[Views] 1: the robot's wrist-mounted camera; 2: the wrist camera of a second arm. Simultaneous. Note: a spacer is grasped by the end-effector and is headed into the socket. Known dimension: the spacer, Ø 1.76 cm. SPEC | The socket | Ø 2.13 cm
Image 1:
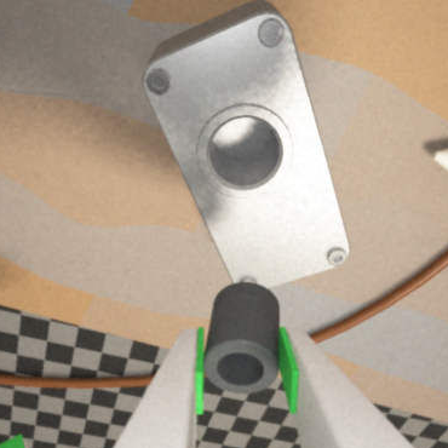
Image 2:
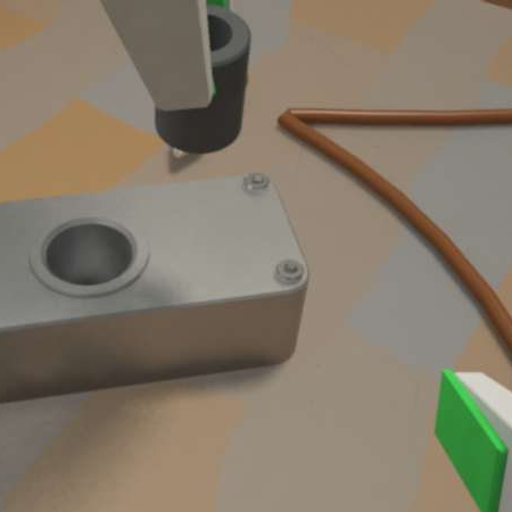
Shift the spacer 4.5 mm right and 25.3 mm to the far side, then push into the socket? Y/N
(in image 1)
No. That move goes the wrong way. Swing the spacer's back end 6.9 degrees right, pivoting on its leading end. Move the spacer 4.5 mm right and 25.3 mm to the near side. Then slide it straight in.

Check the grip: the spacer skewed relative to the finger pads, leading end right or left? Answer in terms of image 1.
right
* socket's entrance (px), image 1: (244, 154)
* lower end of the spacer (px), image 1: (246, 308)
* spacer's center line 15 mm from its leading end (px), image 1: (242, 348)
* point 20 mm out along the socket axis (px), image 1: (248, 181)
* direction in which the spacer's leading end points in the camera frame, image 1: [0.11, -0.61, 0.79]
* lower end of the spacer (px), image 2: (198, 122)
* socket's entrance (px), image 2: (89, 250)
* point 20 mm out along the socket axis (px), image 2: (83, 187)
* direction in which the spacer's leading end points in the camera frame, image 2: [-0.01, 0.56, 0.83]
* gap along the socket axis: 42.8 mm
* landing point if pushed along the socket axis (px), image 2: (192, 269)
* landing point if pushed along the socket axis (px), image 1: (239, 229)

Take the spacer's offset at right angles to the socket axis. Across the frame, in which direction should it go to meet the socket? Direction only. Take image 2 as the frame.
left
